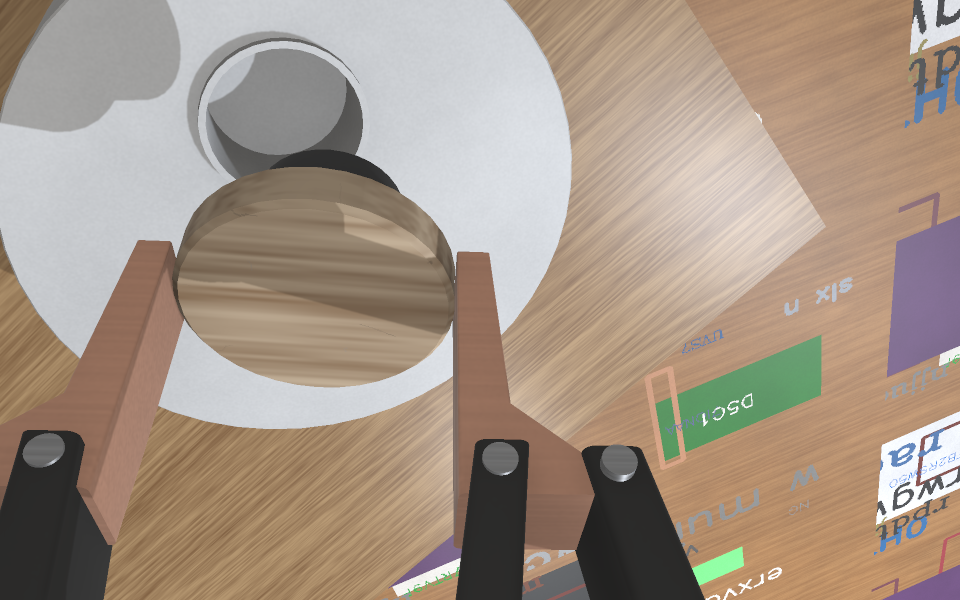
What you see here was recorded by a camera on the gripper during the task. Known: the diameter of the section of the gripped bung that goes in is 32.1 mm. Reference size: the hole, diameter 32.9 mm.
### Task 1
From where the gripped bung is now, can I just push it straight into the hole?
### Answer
Not yet. Swing the gripped bung's tail end 17° right and 12° to the near side, pivoting on its leading end. Shift the gripped bung 4 mm left and 3 mm to the near side. Then slide it straight in.
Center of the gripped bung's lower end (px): (331, 208)
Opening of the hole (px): (286, 125)
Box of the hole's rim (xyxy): [205, 48, 362, 195]
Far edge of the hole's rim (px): (306, 192)
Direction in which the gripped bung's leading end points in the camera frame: [-0.02, -0.74, 0.67]
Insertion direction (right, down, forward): [-0.29, -0.53, 0.80]
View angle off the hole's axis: 21°
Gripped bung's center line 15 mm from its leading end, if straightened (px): (343, 248)
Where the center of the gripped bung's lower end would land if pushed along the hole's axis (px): (307, 133)
